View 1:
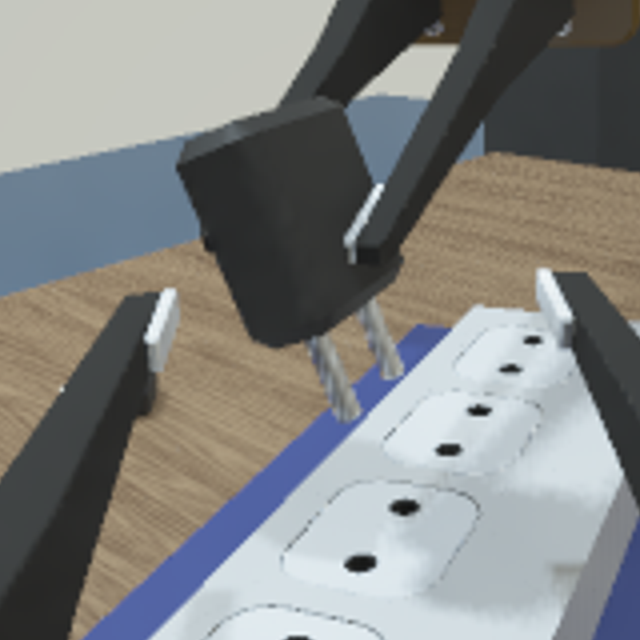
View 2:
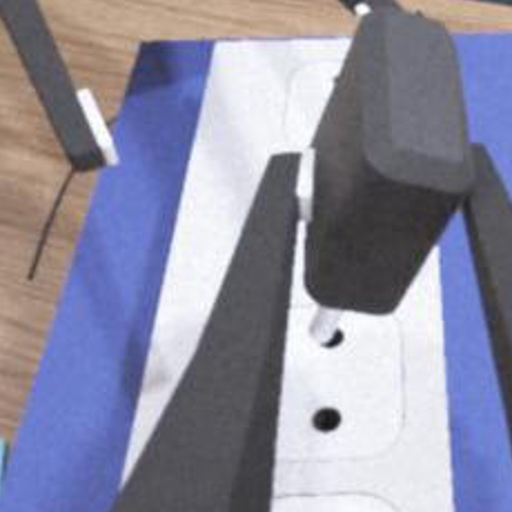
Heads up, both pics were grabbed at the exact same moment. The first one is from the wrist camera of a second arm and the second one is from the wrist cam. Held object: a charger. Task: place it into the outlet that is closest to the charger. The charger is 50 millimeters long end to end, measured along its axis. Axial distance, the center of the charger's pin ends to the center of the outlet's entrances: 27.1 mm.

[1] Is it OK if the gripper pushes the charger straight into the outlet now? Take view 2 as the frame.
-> No. Swing the charger's upper end 21° left and 5° away from the camera, pivoting on its tip. Twist it 2° clockwise, as seen from its upper end. Then push it straight in.

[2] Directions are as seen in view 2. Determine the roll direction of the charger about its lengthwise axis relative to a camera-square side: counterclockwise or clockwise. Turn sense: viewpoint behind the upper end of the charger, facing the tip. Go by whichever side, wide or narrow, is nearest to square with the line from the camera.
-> counterclockwise
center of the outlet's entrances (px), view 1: [383, 533]
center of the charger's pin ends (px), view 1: [373, 396]
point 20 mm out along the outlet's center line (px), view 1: [377, 434]
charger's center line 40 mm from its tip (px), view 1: [281, 175]
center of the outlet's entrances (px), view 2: [328, 376]
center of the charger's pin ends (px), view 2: [319, 287]
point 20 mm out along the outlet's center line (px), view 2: [320, 313]
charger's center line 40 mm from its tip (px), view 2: [397, 128]
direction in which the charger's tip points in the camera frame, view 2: [-0.37, 0.66, 0.66]
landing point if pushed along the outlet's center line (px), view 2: [330, 376]
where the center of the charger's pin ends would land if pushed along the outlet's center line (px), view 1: [382, 533]

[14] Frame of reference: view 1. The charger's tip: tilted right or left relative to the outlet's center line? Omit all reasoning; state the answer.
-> right

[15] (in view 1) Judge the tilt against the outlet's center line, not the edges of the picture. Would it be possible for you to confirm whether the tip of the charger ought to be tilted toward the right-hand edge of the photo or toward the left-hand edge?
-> It ought to be tilted toward the left-hand edge.
